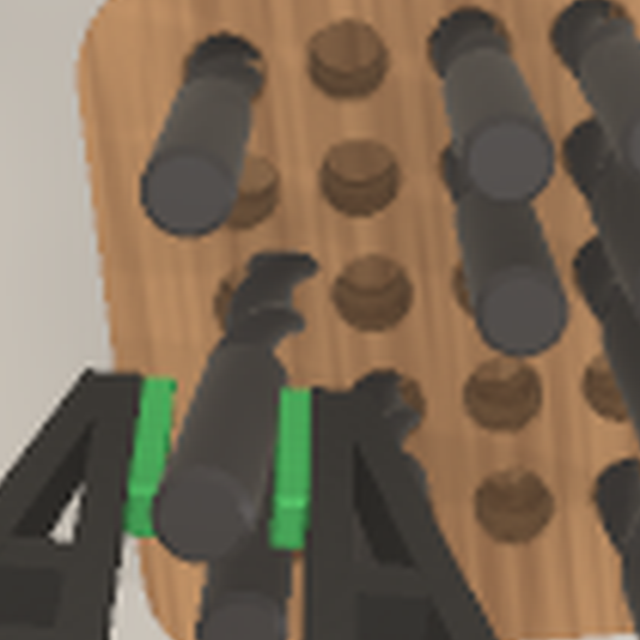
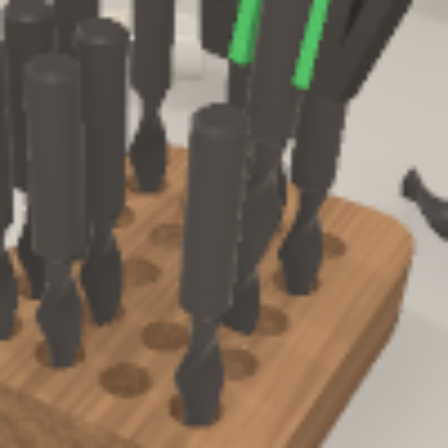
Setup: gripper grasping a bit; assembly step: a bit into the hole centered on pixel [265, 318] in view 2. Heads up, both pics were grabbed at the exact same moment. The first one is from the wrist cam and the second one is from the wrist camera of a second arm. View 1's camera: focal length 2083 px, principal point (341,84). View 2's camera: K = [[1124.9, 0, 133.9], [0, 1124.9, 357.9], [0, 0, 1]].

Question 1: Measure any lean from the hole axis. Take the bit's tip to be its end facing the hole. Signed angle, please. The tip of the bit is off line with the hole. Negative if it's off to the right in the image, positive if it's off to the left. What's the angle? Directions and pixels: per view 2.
3°
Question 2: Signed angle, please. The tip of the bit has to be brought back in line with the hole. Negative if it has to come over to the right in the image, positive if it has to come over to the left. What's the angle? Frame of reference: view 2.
-3°
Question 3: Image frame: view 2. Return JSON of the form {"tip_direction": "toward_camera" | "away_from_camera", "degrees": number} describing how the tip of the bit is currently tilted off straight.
{"tip_direction": "away_from_camera", "degrees": 2}
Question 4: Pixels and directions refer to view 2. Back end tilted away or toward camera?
toward
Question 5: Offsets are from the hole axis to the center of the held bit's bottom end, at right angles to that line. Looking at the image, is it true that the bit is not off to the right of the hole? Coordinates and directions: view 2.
Yes
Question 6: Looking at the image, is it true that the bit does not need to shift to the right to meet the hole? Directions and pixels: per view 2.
No
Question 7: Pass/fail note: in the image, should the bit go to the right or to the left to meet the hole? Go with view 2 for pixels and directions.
To the right
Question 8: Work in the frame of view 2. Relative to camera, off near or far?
Near
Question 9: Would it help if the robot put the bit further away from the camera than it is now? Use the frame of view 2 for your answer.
Yes
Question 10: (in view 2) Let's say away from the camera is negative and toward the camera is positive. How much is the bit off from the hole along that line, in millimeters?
+2 mm
